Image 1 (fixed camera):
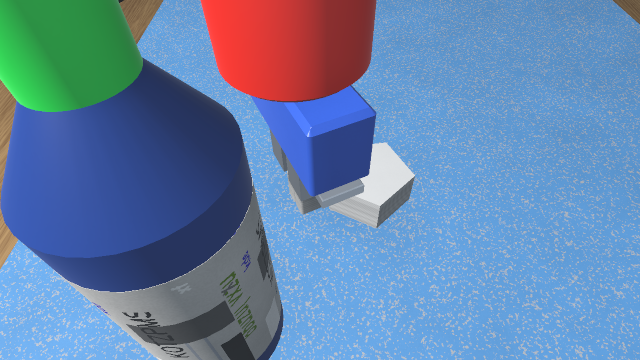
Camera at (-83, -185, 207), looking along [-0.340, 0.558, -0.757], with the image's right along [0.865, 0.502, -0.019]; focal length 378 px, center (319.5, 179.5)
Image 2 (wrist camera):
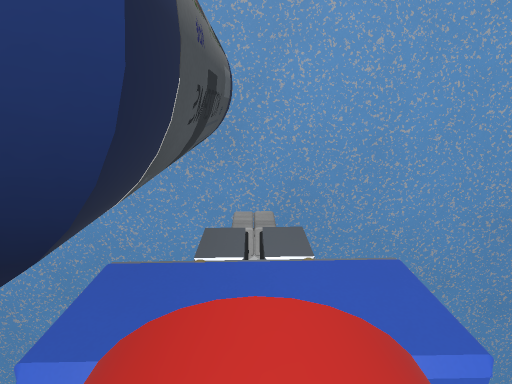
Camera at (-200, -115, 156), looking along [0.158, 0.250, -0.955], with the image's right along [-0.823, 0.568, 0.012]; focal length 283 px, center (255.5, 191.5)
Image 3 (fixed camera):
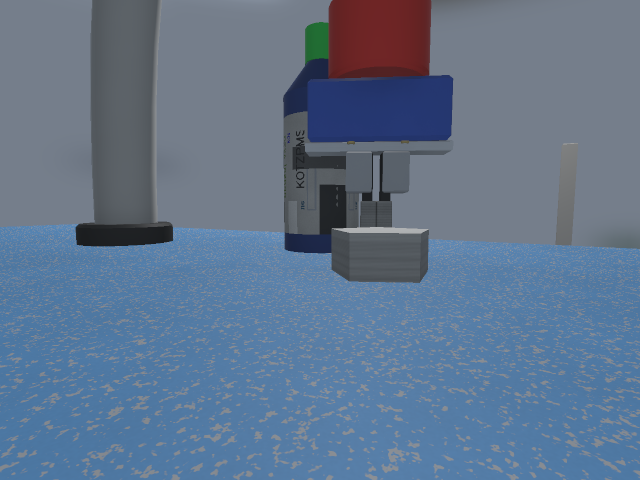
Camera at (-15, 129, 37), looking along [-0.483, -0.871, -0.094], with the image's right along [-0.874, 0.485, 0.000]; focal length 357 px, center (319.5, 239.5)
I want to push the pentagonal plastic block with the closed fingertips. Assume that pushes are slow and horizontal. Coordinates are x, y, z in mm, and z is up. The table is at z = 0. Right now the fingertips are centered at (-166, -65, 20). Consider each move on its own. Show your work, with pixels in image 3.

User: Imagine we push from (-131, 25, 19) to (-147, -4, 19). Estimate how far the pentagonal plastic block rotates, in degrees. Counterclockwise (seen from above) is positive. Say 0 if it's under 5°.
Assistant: Center of mass: (380, 251)
Path: (442, 251) to (419, 243)
Looking along the push, its line passes 16 mm right of the center of mass.
Pushing on the right turns it counterclockwise.
Answer: 11

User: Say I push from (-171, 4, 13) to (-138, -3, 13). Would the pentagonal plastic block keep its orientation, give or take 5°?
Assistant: Center of mass: (380, 251)
Path: (465, 253) to (406, 256)
Looking along the push, its line passes 24 mm left of the center of mass.
Pushing on the left turns it clockwise.
Answer: No.
